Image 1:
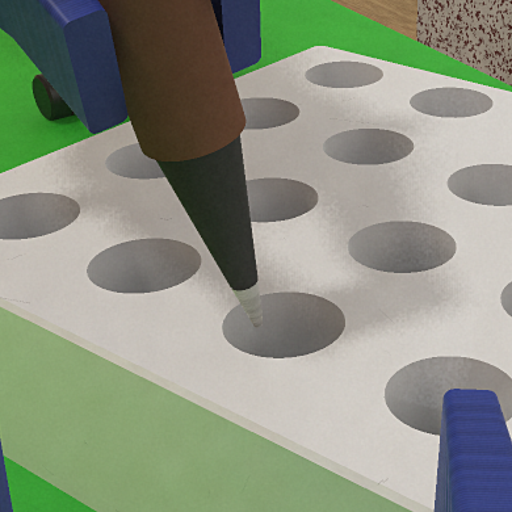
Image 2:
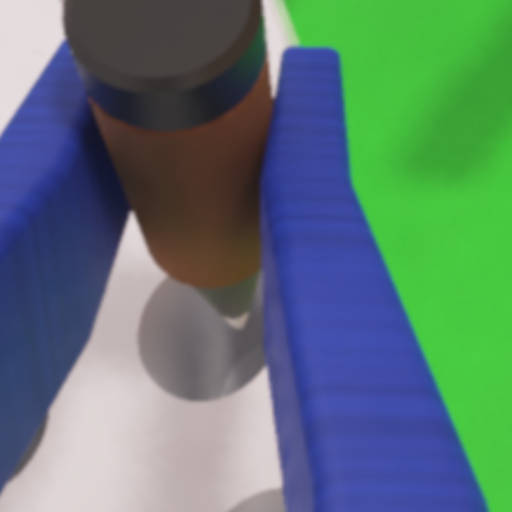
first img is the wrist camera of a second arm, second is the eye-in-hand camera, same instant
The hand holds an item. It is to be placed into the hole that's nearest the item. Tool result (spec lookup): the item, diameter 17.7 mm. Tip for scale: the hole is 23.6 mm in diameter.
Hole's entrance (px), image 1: (284,323)
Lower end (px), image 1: (258,324)
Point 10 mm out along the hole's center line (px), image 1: (280,278)
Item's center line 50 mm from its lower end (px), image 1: (175,79)
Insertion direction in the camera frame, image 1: [0.00, 0.81, 0.58]
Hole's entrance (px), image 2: (209,325)
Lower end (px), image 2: (238,323)
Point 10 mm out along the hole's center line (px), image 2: (189,304)
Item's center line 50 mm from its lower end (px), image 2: (206,189)
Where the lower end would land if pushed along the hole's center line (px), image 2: (241,326)
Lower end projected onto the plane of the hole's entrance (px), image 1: (259,330)
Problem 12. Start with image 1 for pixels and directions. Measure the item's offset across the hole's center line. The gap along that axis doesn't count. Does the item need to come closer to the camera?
No.
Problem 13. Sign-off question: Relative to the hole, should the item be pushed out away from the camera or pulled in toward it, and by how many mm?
Out away from the camera, 2 mm
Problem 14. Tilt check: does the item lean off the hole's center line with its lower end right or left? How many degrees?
Right, 11°
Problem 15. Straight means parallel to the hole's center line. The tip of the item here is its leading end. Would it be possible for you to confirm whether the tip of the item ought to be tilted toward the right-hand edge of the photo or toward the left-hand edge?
It ought to be tilted toward the left-hand edge.
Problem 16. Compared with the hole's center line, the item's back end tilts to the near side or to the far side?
Near side
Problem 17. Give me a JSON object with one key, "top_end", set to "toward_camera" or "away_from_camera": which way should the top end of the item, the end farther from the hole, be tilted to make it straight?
{"top_end": "away_from_camera"}
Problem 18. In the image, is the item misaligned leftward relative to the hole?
Yes
